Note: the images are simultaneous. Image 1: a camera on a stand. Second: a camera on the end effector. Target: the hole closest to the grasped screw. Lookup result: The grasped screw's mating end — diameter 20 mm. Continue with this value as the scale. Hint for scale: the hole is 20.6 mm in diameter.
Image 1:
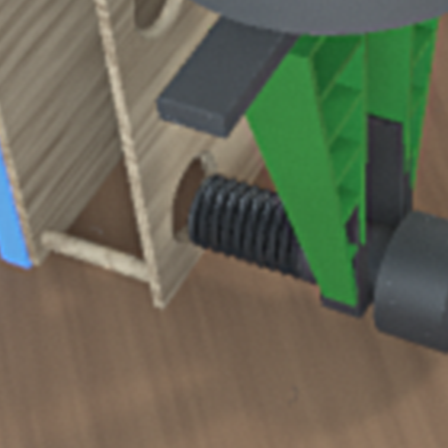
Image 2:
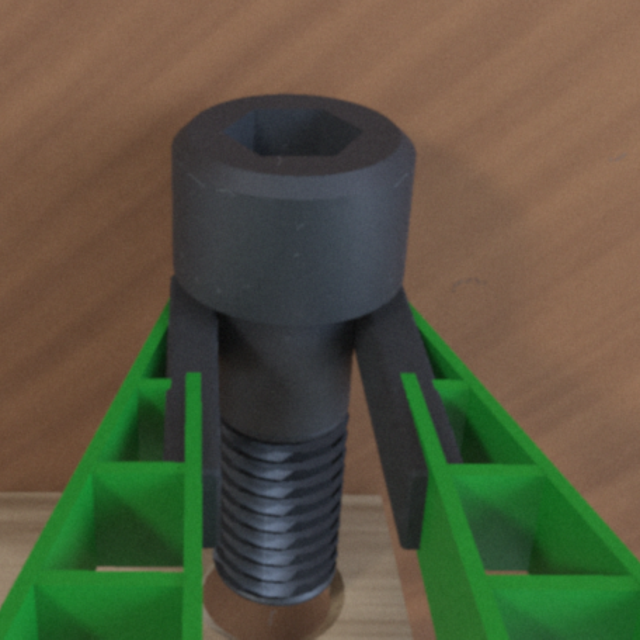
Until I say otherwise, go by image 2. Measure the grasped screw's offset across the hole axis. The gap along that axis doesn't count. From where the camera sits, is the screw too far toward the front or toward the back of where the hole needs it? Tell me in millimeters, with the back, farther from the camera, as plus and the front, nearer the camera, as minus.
+1.8 mm
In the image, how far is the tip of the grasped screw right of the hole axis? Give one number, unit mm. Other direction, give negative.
1.1
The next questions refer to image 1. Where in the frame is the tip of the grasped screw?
(204, 208)
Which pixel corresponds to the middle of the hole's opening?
(194, 197)
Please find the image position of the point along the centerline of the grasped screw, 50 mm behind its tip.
(384, 266)
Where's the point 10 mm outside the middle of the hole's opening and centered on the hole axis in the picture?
(229, 208)
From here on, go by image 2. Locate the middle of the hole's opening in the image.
(266, 585)
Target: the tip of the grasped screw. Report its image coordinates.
(274, 561)
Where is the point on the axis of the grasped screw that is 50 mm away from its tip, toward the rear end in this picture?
(286, 288)
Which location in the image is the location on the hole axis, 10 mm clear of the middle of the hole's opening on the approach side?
(268, 537)
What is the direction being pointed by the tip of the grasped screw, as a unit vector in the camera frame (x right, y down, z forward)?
[0.01, 0.89, 0.45]
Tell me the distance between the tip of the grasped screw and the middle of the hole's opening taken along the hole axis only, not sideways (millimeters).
3.5 mm
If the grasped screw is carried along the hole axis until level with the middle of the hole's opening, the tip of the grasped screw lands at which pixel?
(273, 577)
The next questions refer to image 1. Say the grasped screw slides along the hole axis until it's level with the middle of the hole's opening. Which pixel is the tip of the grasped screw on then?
(192, 205)
